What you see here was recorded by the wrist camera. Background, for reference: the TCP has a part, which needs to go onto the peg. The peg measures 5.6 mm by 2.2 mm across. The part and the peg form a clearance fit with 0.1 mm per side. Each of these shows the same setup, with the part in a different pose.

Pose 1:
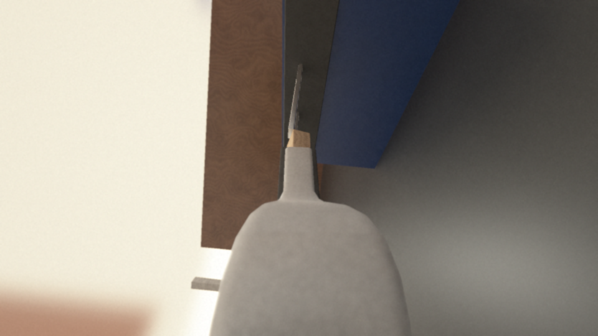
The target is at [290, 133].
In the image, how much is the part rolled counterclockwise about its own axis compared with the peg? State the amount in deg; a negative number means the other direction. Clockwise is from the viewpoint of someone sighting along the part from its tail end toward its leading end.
-14

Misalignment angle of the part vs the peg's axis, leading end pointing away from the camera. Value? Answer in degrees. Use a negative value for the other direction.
+5

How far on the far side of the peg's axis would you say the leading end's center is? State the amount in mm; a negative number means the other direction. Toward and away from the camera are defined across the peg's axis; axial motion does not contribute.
-0.7

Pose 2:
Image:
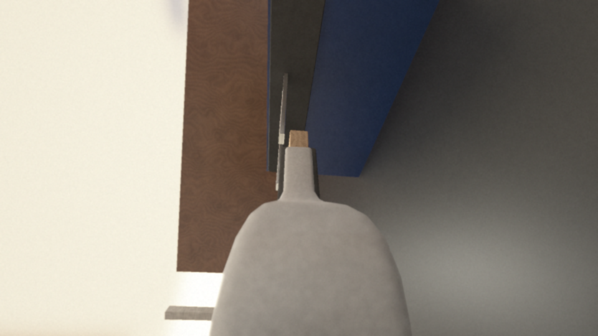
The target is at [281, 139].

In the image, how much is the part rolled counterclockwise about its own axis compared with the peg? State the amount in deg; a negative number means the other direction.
0

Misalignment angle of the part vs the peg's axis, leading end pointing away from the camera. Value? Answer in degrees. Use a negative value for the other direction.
+1

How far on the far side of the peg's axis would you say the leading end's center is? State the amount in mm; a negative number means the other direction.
-1.0

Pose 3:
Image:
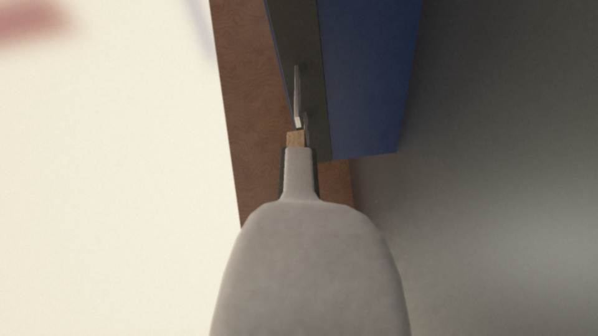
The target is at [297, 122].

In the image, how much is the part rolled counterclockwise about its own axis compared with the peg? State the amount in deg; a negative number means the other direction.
0

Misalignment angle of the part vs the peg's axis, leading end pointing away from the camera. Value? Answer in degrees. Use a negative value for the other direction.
0

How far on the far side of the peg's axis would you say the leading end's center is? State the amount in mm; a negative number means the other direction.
0.0

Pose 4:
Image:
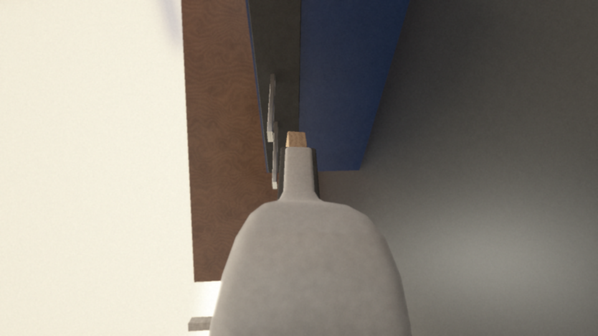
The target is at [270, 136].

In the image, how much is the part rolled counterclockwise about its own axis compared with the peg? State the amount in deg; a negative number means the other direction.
-7

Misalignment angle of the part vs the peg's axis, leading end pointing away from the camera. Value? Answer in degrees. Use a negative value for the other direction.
+2

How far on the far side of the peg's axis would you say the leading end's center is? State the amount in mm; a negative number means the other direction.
-1.1

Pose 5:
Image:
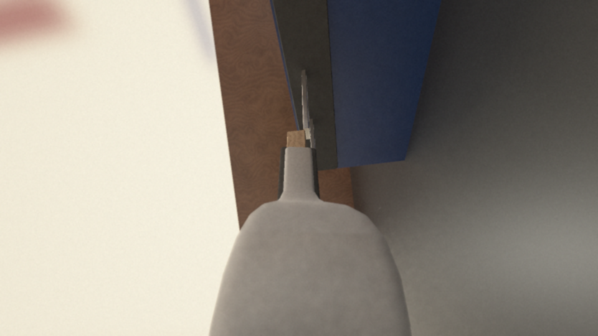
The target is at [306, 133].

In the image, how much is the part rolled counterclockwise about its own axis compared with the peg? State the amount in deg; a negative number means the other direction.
-2

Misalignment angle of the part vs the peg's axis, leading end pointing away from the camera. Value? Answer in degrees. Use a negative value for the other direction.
0

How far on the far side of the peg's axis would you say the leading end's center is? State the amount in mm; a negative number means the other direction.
+1.5

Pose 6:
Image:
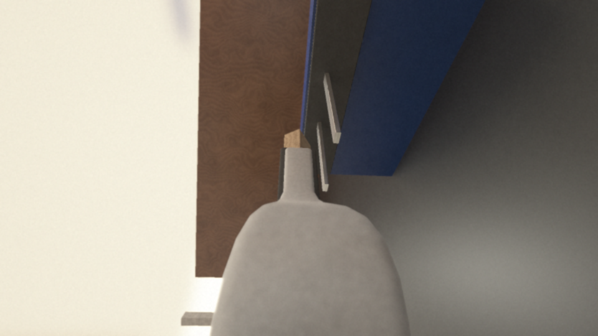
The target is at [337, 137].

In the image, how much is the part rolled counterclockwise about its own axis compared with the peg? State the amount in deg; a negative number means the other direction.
+30

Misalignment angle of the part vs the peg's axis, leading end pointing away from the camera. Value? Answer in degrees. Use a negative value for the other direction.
0

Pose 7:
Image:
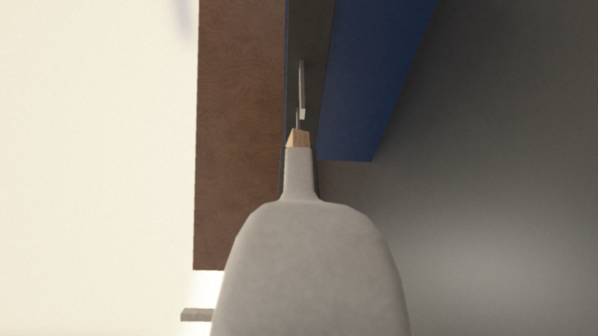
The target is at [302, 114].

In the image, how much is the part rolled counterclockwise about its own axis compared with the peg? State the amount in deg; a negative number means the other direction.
-15

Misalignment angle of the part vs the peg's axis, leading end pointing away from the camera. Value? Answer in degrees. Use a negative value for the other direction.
-2

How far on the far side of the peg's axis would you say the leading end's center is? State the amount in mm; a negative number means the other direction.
-0.1

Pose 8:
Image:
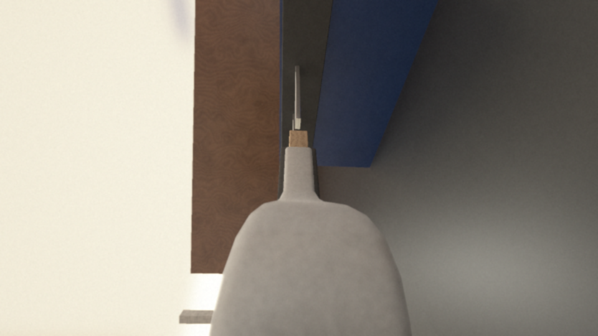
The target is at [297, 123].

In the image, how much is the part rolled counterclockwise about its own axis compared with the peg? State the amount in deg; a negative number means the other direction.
0

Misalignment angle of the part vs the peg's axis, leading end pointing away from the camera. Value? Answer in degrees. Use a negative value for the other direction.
0

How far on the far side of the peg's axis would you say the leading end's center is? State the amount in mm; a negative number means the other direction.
0.0
